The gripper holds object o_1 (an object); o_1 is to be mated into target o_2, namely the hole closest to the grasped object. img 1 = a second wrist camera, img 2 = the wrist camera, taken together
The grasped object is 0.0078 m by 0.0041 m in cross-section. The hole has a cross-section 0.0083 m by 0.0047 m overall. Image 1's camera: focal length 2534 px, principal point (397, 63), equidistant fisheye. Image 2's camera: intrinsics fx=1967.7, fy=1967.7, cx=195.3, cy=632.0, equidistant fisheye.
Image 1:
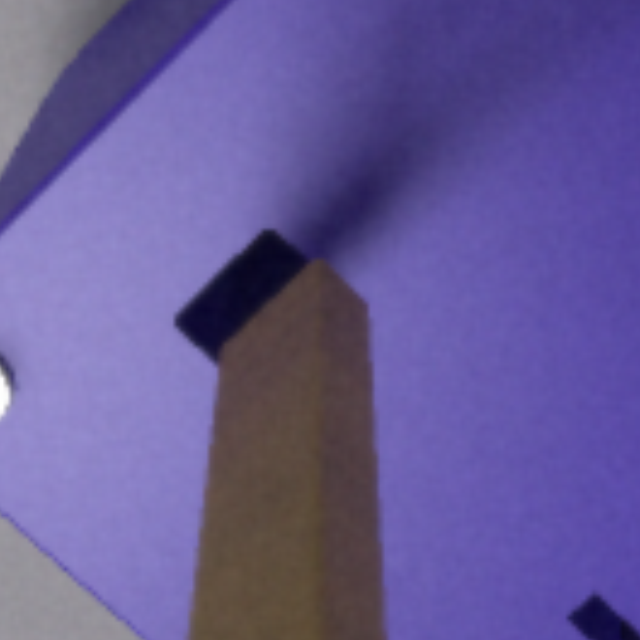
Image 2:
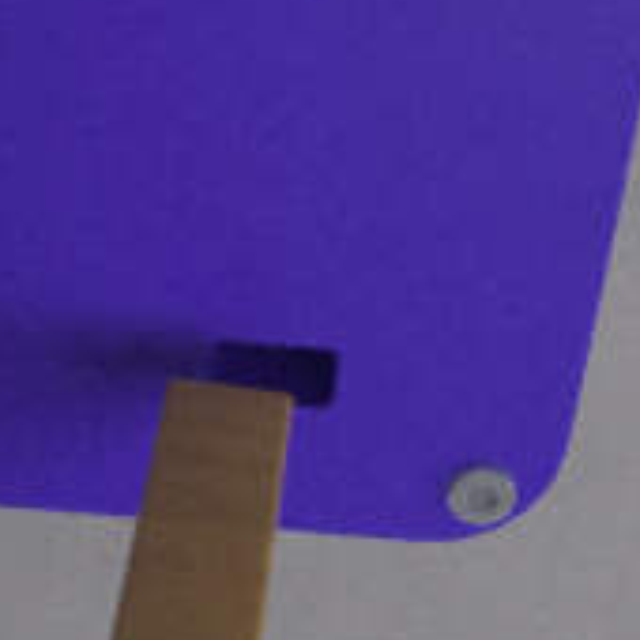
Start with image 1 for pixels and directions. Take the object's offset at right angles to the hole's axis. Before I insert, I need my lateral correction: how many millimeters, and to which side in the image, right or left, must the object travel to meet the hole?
3 mm, left

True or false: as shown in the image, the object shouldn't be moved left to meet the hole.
False

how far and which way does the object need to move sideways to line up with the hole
3 mm left

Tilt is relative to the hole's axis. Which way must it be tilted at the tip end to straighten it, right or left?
right

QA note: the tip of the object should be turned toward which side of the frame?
Right

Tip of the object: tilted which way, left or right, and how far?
2.4° to the left

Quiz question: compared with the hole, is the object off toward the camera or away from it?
Toward it

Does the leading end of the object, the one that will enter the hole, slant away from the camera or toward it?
away
